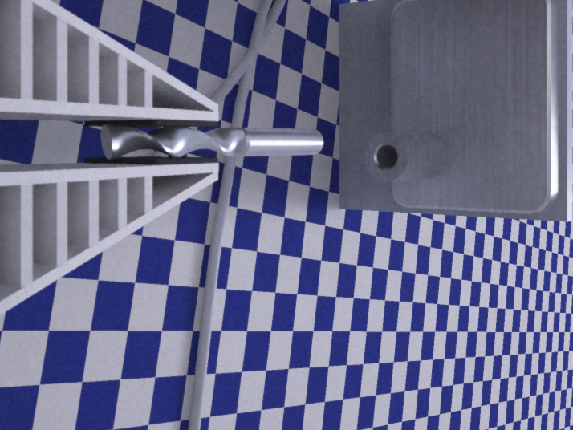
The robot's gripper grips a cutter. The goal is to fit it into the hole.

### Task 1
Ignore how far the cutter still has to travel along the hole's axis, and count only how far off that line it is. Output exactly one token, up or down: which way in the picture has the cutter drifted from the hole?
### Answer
up
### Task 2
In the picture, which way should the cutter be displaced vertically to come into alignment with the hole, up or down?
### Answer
Down
